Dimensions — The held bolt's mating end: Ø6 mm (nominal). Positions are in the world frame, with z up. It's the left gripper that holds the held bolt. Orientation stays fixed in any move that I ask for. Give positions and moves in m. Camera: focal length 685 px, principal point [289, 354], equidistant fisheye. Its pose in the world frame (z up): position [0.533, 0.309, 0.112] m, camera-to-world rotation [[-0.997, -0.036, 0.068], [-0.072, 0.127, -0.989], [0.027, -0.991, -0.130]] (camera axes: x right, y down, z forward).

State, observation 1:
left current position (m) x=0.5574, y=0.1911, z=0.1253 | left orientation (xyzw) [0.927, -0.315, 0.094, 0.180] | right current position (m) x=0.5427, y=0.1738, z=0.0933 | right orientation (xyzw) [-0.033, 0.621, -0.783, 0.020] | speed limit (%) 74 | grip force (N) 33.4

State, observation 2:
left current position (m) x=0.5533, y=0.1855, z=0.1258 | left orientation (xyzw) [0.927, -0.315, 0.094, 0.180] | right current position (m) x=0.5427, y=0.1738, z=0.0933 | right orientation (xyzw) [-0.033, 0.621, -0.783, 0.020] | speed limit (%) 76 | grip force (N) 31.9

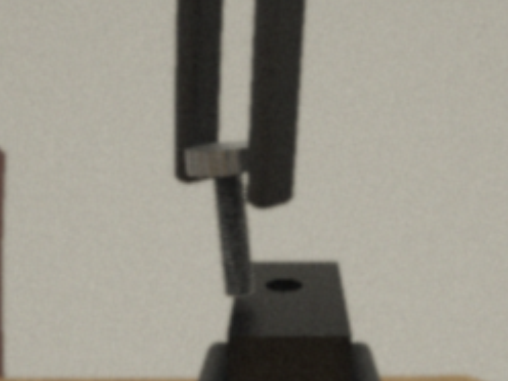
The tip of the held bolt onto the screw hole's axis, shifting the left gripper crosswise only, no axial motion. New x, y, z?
x=0.5458, y=0.1770, z=0.1289
